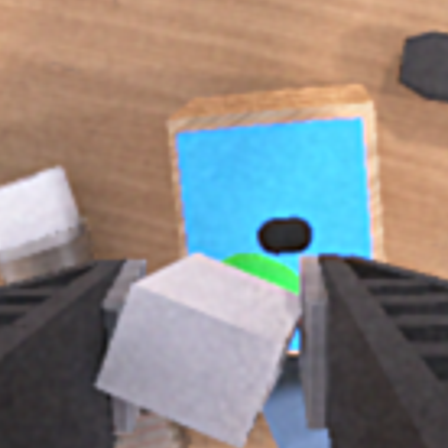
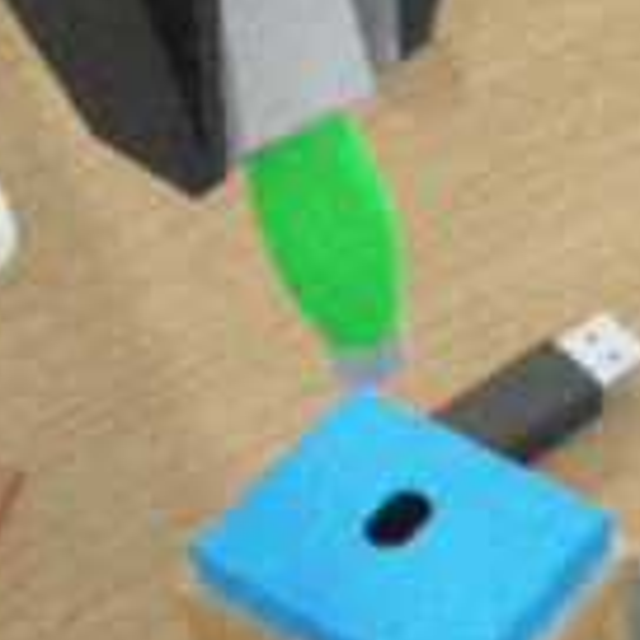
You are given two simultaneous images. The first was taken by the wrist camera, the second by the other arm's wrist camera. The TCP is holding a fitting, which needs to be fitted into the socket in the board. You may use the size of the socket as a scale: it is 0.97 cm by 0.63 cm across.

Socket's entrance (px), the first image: (285, 236)
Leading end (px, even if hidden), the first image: (272, 278)
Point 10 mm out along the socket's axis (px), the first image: (283, 245)
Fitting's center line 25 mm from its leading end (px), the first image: (248, 303)
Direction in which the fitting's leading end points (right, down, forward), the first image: [0.07, -0.18, 0.98]
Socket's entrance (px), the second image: (398, 519)
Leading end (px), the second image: (373, 364)
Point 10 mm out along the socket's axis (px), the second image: (387, 465)
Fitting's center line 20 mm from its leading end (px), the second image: (324, 219)
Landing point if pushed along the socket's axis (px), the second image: (405, 531)
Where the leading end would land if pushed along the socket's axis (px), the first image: (280, 247)
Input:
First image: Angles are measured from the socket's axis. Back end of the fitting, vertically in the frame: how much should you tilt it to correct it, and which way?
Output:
3.9°, down
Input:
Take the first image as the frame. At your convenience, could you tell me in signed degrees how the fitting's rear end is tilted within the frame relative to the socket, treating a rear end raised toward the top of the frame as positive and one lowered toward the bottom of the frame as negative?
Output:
+3.9°
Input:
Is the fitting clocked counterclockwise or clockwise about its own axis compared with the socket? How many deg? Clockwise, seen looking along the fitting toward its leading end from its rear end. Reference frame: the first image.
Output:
26.4 deg clockwise
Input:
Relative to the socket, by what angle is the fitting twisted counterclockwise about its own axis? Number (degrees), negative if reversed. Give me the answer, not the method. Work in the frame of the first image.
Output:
-26.4
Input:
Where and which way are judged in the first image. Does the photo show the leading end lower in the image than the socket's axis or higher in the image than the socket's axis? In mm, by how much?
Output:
2.0 mm lower
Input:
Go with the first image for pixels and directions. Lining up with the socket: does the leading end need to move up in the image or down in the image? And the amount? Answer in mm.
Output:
2.0 mm up
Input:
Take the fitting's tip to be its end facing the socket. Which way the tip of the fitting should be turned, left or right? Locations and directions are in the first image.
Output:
It should be turned to the left.
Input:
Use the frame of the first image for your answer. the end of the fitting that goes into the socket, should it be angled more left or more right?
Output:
left
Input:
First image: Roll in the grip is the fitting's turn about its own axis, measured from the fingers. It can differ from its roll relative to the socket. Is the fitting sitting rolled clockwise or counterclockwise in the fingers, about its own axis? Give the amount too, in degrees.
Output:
22.9 deg clockwise
